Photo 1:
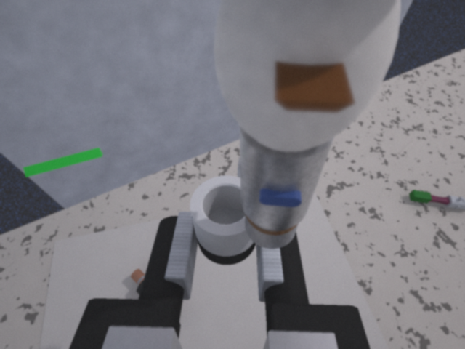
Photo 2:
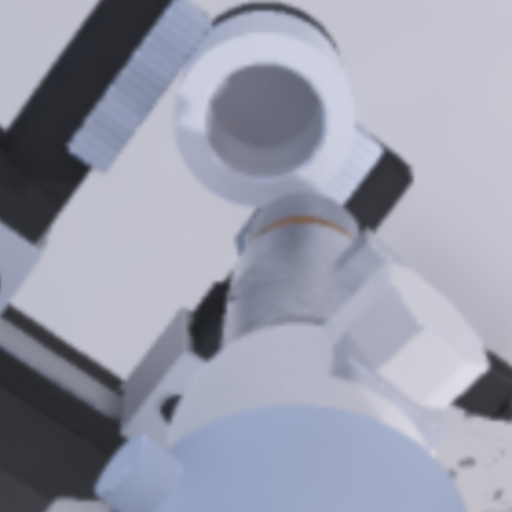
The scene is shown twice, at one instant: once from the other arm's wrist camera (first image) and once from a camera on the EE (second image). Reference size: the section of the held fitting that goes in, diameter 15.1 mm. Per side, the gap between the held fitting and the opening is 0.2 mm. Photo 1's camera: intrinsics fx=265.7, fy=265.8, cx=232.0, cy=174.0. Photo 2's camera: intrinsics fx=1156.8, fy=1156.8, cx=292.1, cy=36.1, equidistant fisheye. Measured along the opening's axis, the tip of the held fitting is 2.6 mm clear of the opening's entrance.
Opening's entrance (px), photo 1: [225, 203]
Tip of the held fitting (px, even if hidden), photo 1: [270, 225]
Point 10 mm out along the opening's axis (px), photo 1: [225, 184]
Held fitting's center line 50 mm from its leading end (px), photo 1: [295, 69]
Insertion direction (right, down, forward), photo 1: [0.00, 0.64, 0.77]
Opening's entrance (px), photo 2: [264, 122]
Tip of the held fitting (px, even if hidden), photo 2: [304, 244]
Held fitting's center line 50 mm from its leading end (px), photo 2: [299, 449]
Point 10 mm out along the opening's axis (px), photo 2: [264, 145]
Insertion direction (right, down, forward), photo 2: [-0.02, -0.20, 0.98]
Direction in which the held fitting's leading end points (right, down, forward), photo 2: [0.02, -0.21, 0.98]
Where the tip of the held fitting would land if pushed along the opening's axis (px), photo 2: [303, 237]
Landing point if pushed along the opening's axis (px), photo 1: [269, 230]
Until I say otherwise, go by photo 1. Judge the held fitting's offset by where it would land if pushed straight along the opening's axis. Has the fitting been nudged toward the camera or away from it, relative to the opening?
Toward it
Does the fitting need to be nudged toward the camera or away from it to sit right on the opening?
Away from it
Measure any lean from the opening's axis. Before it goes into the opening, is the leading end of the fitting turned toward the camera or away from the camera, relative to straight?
away
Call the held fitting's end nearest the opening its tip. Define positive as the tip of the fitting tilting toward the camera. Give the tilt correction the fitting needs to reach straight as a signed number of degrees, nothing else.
2
